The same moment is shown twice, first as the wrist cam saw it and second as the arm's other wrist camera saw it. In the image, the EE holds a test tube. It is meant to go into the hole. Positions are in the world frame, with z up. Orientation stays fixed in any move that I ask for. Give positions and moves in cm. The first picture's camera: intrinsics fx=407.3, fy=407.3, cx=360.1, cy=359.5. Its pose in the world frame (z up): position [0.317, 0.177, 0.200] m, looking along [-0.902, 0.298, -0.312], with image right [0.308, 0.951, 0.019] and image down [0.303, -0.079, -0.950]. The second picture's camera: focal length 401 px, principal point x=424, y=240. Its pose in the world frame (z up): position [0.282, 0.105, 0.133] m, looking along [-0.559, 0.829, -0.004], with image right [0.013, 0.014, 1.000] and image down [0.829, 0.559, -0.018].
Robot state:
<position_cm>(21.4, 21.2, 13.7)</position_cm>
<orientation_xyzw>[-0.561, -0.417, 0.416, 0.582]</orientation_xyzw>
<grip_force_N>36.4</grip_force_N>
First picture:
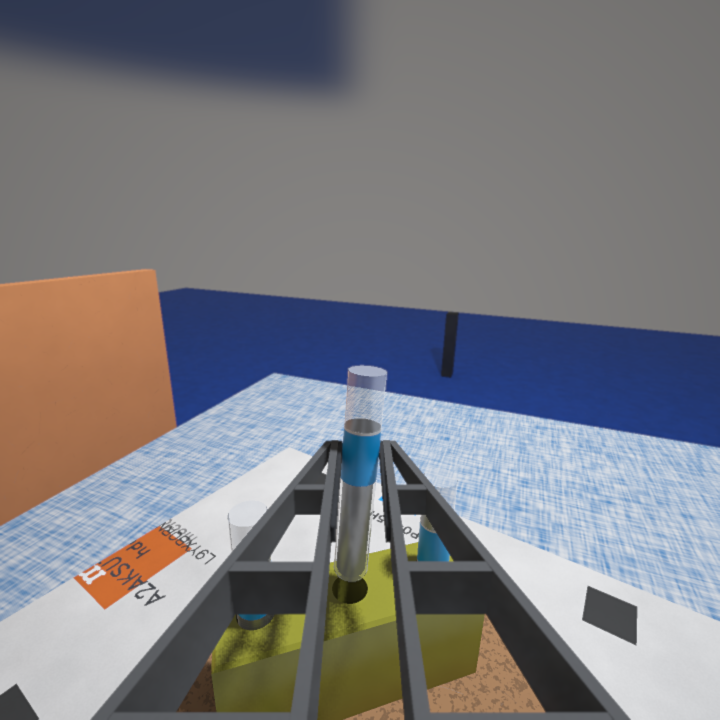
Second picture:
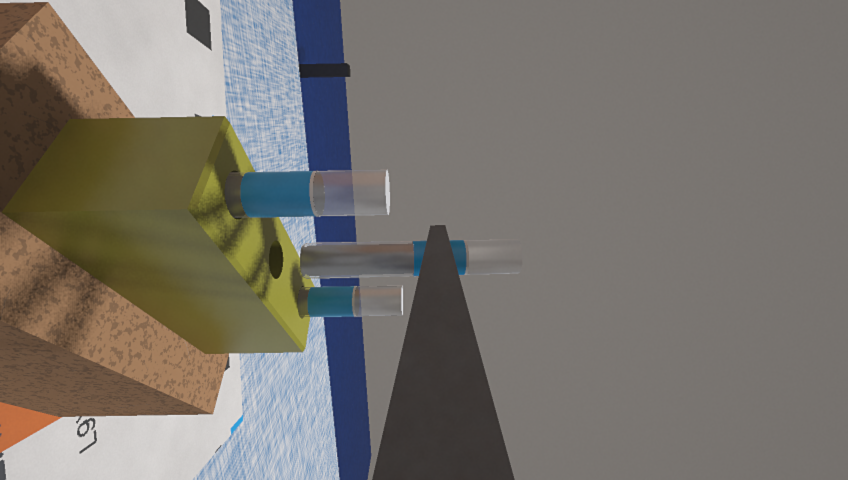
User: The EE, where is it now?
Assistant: (21.4, 21.2, 13.7)
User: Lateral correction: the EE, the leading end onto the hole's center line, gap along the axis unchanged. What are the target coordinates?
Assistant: (21.3, 21.2, 13.7)
